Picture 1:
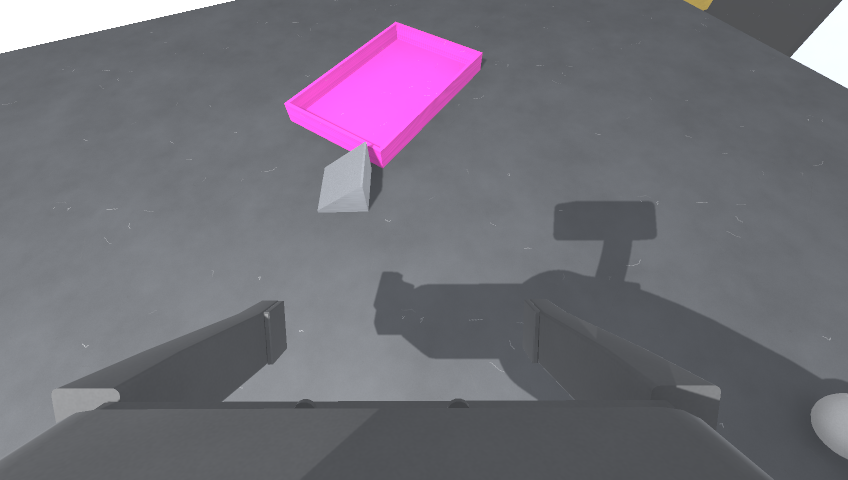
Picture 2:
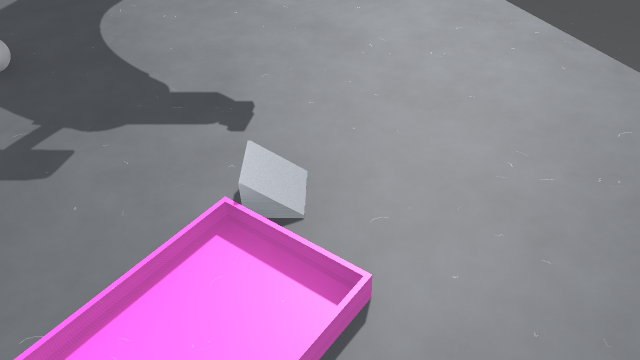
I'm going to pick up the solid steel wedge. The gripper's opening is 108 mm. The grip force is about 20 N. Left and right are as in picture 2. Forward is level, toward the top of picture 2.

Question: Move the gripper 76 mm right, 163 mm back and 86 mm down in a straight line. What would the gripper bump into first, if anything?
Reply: Nothing
